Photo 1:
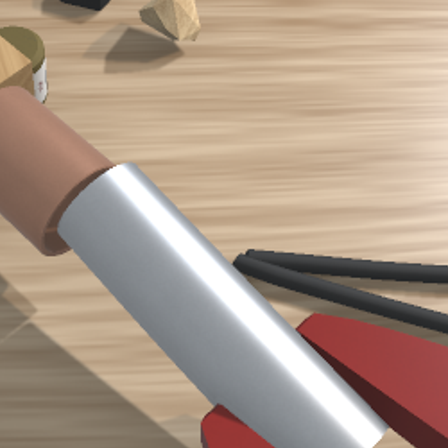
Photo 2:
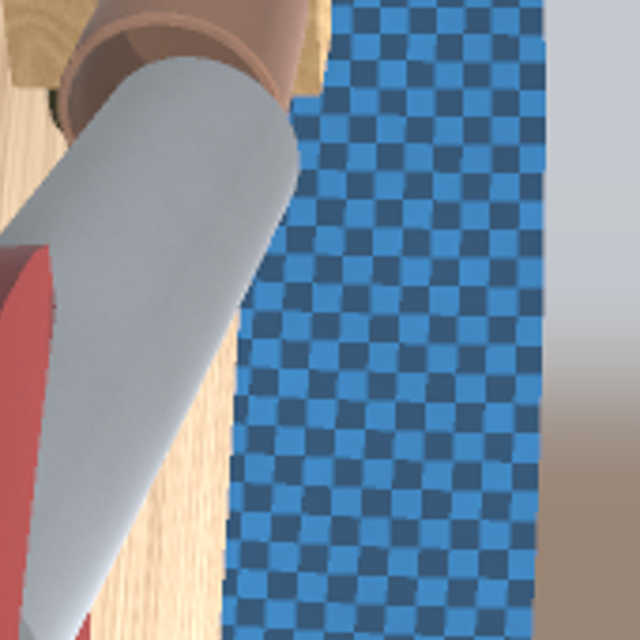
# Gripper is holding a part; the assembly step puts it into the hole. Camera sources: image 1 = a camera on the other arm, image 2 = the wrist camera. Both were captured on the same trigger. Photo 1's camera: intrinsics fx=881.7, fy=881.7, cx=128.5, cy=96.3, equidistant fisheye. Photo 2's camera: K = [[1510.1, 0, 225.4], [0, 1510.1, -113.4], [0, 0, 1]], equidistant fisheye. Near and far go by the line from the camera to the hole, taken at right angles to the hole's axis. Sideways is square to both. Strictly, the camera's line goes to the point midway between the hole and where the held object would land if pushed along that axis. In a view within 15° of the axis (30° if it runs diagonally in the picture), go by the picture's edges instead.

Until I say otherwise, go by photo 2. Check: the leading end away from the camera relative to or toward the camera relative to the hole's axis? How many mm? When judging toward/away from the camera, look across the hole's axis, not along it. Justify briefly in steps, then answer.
Photo 2: leading end at (198, 151), hole at (168, 118)
Photo 1: leading end at (98, 200), hole at (82, 212)
Let g be the gap along the axis, d the offset away from photo 2's camera, and s the offset to the right in photo 2
s ≈ 5.3 mm
In photo 2 it looks 3.0 mm out along the axis: 0.52 g + 0.86 d - 0.02 s = 3.0
In photo 1 it looks 0.9 mm out along the axis: 0.92 g + 0.27 d - 0.3 s = 0.9
Solving: g = 2.0 mm, d = 2.4 mm
Answer: Away, 2.4 mm
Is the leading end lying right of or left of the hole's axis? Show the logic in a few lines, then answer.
Leading end at (198, 151), hole at (168, 118)
Gap along the axis ≈ 2.0 mm
Pushed straight in, it lands at (200, 144)
Its miss has a component of 38.7 px right
Scale that way ≈ 7.27 px/mm
Offset = 38.7 / 7.27 = 5.3 mm
Answer: Right
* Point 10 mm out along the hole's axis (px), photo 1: (108, 235)
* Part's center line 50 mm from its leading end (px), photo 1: (223, 335)
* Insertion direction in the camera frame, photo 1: [-0.71, -0.55, 0.44]
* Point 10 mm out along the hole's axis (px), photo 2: (155, 154)
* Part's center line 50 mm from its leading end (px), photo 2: (72, 350)
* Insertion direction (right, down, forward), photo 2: [0.14, -0.35, 0.93]
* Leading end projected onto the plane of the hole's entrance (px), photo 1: (93, 195)
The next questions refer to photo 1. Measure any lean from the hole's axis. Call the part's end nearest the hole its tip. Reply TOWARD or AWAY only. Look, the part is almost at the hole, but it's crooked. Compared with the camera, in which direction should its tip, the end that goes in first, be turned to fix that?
AWAY
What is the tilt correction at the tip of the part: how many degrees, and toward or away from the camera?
5° away from the camera
